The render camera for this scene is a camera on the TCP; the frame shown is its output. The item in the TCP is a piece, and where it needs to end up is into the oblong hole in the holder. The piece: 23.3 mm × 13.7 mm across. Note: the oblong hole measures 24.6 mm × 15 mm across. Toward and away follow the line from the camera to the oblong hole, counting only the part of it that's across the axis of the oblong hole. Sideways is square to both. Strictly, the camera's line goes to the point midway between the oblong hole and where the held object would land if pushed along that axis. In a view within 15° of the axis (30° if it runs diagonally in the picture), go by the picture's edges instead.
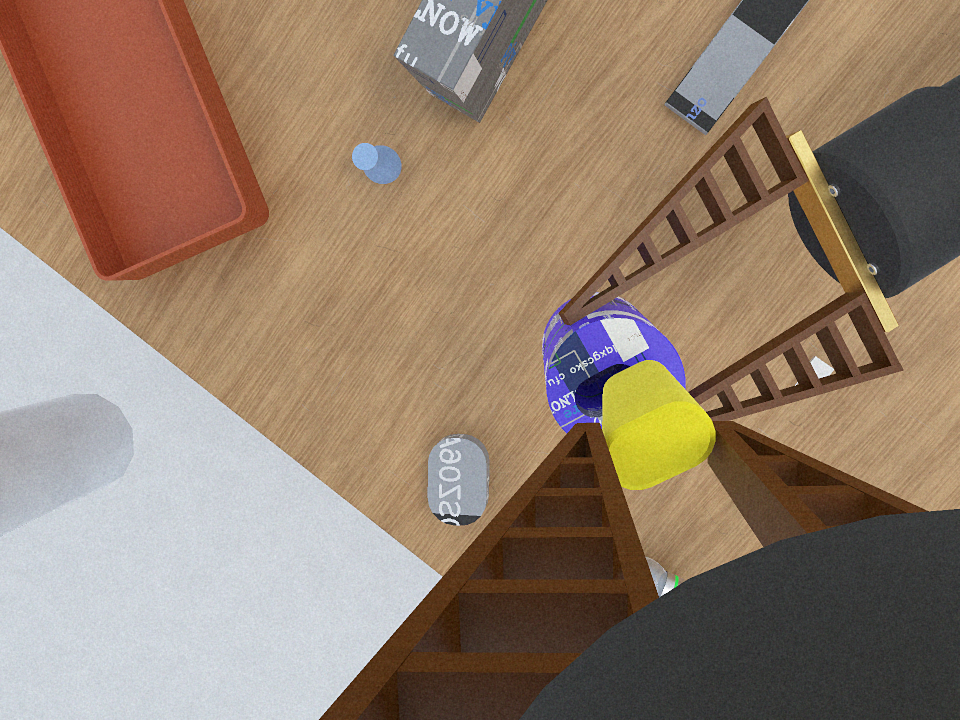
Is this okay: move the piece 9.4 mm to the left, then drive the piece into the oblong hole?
Not yet. Swing the piece's rear end 9° further from the camera, pivoting on its tip. Then make that move, and slide it straight in.

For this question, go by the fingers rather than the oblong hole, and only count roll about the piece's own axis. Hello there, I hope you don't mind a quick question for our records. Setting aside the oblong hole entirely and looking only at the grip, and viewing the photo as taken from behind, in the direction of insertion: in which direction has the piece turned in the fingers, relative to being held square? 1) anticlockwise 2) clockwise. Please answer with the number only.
1

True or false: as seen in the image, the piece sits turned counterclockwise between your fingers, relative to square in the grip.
True

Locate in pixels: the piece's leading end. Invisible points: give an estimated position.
[636, 386]

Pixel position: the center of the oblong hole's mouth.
[607, 391]

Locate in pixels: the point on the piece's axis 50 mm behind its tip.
[643, 406]

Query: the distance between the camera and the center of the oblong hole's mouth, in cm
27.7 cm

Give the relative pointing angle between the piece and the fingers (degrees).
9°

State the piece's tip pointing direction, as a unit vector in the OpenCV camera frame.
[0.16, -0.08, 0.98]

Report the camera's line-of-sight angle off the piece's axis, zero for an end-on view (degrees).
7°

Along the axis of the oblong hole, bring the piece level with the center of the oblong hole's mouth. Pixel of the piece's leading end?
[631, 378]

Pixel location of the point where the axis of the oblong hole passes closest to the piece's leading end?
[611, 399]
